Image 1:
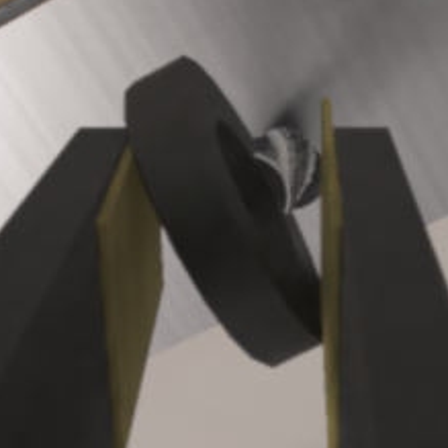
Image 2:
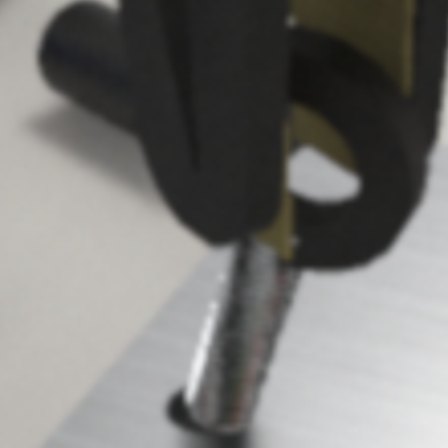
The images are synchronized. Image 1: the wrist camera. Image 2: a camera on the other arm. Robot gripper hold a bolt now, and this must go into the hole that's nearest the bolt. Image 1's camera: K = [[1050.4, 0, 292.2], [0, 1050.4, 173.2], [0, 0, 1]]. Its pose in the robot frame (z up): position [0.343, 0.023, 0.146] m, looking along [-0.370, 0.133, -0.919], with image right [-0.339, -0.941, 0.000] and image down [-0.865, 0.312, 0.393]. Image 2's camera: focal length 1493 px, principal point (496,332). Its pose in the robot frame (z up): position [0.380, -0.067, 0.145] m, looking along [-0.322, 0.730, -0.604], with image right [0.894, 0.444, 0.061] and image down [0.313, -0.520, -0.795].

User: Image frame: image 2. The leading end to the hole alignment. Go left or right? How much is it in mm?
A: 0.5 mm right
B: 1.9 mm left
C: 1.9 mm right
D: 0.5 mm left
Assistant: B
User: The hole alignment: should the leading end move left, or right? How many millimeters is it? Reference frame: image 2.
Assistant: left, 1.9 mm
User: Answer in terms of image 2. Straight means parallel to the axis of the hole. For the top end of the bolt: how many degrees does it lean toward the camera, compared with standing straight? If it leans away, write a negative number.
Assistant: +11°
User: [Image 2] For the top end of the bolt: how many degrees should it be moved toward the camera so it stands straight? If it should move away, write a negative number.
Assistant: -11°
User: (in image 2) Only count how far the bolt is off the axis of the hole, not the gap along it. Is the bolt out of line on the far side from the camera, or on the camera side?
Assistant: On the camera side, 1.6 mm.
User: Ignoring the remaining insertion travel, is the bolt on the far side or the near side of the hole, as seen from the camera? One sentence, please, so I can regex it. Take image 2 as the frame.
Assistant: It is on the near side.
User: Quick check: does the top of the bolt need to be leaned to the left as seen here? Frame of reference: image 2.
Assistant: Yes.
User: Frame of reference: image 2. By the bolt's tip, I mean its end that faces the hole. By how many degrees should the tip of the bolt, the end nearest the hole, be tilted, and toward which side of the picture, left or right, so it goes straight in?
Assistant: 13° to the right
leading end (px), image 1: (282,161)
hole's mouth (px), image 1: (288,175)
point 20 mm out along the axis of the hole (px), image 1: (288,253)
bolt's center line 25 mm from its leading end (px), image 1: (255,187)
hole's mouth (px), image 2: (204,407)
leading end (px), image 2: (221,406)
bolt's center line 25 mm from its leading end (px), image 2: (268,254)
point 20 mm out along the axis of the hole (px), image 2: (194,264)
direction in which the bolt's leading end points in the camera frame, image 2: [-0.32, 0.66, 0.68]
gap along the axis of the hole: 1.2 mm
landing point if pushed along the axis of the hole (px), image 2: (221,414)
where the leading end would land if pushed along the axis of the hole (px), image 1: (282,157)
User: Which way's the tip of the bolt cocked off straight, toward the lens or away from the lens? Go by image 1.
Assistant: Away
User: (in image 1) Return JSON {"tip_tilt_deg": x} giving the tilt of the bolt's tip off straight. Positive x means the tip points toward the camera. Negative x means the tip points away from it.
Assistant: {"tip_tilt_deg": -17}
